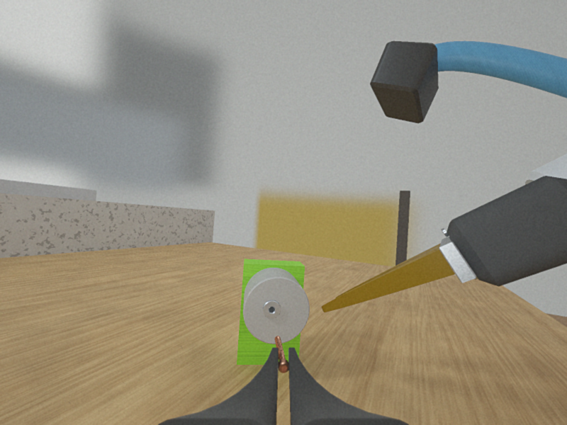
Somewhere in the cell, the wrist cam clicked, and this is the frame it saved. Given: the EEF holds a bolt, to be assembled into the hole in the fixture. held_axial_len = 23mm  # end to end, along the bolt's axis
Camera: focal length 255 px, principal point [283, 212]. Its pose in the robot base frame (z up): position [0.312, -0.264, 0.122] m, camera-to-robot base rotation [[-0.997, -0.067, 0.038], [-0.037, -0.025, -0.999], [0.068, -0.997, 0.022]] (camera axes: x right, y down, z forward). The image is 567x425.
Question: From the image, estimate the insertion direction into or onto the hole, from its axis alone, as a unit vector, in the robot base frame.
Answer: [0.17, -0.99, 0.00]

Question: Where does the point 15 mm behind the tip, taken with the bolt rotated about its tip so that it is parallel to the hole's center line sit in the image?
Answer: [281, 354]

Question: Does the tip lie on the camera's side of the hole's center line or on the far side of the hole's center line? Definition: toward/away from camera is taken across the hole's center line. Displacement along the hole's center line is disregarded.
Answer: camera's side

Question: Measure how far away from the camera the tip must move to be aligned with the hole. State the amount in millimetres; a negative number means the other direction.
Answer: 4.3

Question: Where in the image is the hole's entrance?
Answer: [271, 310]

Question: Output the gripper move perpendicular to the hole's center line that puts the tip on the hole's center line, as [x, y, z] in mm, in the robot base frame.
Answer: [-1.9, -0.3, -3.9]

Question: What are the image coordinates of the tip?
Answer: [277, 338]

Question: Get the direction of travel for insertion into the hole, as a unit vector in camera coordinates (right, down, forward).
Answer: [-0.13, 0.01, 0.99]

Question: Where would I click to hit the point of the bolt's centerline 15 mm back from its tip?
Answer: [281, 356]

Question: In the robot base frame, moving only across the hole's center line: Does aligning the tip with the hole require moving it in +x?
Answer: no

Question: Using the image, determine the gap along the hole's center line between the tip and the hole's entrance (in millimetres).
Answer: 49.3

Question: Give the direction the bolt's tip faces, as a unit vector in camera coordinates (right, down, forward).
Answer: [-0.14, -0.06, 0.99]

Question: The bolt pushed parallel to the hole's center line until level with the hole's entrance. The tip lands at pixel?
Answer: [269, 304]
